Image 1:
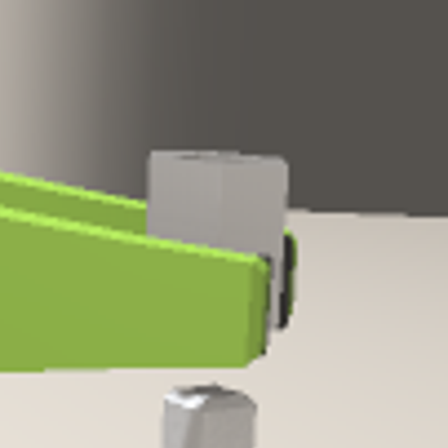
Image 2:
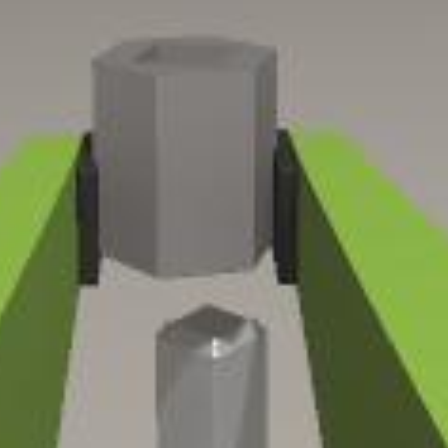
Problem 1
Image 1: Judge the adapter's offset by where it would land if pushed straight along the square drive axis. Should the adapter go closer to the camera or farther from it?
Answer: Closer
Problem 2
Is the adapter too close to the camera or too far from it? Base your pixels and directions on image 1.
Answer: Too far
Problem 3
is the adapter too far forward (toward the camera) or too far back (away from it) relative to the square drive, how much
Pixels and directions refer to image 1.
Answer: too far back, 2.8 mm
